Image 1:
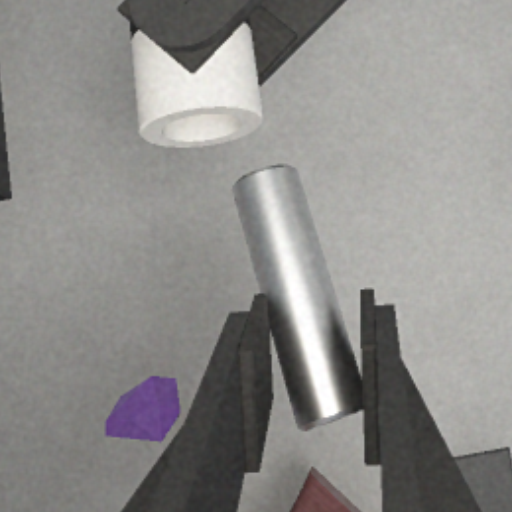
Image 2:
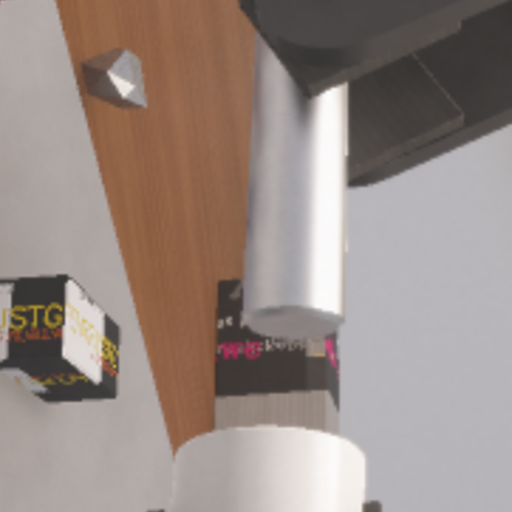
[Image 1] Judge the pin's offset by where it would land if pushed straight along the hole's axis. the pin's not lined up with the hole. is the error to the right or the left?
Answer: to the right
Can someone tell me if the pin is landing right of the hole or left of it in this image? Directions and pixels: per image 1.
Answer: It's landing right of it.
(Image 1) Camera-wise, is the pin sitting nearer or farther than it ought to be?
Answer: nearer
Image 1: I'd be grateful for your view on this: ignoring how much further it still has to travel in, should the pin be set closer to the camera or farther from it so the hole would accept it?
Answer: farther
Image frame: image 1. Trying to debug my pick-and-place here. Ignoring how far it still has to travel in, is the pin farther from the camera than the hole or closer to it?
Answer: Closer
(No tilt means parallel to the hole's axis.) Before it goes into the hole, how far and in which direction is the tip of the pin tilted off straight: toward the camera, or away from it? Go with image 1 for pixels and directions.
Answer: 2° away from the camera
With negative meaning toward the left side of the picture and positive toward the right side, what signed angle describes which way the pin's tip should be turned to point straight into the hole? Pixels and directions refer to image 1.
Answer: +8°
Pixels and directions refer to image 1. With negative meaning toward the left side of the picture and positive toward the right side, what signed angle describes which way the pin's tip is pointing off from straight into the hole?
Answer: -8°
